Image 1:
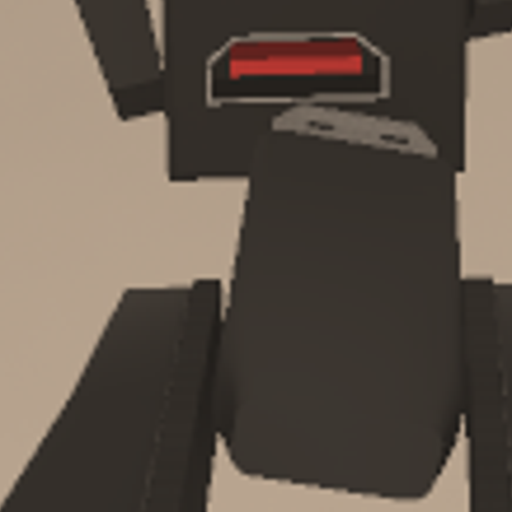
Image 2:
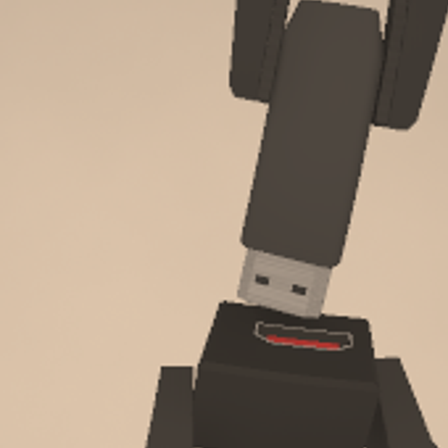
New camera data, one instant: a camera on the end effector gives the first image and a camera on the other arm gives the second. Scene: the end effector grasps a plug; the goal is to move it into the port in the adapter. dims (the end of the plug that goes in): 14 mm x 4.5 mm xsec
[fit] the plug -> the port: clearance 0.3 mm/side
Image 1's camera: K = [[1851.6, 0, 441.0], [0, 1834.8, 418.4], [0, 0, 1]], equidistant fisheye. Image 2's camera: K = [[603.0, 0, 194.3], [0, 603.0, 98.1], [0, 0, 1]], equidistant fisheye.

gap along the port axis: 1.9 mm
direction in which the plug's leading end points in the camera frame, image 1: [-0.02, -0.53, 0.85]
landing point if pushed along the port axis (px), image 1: (352, 132)

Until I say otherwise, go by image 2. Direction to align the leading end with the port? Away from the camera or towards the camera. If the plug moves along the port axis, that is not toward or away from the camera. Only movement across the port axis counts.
towards

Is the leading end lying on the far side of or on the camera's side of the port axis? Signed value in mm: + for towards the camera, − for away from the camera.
-5.6
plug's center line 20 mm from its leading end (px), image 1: (347, 240)
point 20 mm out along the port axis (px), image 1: (303, 117)
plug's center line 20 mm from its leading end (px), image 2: (304, 187)
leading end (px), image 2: (277, 306)

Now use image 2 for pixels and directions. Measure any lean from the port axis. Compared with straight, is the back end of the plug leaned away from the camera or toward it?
Away from the camera

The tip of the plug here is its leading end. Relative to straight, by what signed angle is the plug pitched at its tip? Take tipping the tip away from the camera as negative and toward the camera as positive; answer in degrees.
+10°

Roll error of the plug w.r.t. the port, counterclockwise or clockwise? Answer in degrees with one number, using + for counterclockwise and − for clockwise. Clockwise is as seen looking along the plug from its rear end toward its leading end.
-11

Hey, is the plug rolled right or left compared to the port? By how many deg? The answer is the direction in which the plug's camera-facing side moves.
11 degrees left
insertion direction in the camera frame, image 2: [-0.09, 0.99, 0.14]
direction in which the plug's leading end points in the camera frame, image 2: [-0.20, 0.98, -0.02]
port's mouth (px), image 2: (303, 337)
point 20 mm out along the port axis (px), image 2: (323, 217)
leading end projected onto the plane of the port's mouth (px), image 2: (275, 316)

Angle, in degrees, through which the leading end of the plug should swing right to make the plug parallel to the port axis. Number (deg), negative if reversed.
4

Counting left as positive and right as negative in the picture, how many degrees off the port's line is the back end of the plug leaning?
-4°
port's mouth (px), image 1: (296, 67)
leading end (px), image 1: (354, 137)

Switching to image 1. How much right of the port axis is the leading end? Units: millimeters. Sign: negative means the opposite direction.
4.7

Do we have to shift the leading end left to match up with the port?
yes
